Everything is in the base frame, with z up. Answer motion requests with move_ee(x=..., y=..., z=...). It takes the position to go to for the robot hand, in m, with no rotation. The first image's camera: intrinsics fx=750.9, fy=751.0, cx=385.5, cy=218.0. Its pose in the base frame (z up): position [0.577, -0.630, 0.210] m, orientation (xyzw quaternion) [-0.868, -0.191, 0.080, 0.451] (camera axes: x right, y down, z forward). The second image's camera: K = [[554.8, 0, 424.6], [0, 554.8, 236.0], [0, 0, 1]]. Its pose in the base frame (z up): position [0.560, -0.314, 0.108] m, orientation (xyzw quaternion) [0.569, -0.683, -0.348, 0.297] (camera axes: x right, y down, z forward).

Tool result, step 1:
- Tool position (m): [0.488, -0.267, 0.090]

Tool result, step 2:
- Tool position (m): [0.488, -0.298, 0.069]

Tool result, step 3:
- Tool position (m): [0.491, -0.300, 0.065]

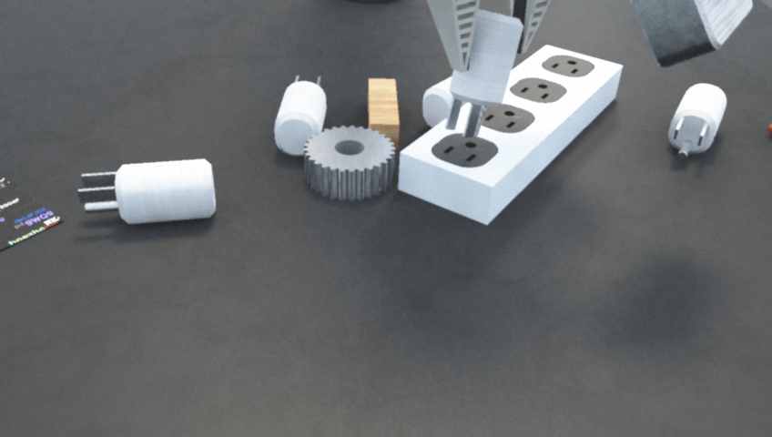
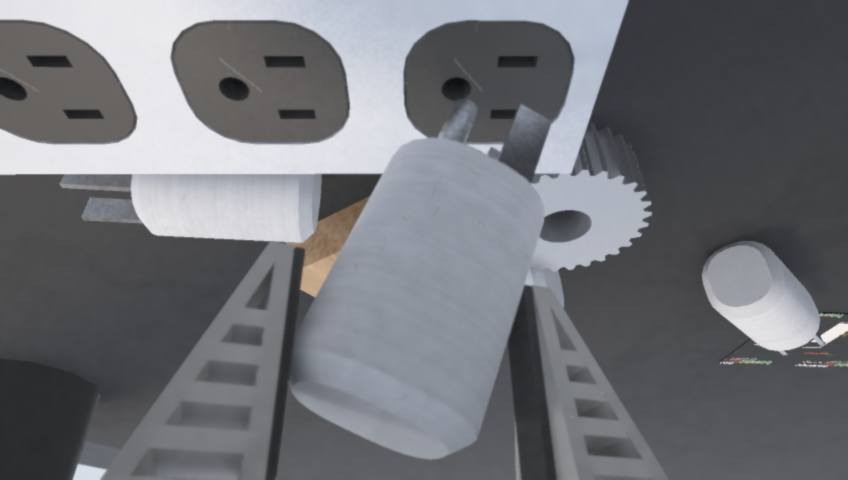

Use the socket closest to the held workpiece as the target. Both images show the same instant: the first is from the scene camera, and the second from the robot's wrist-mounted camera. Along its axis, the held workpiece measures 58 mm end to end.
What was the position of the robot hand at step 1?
[0.488, -0.267, 0.090]
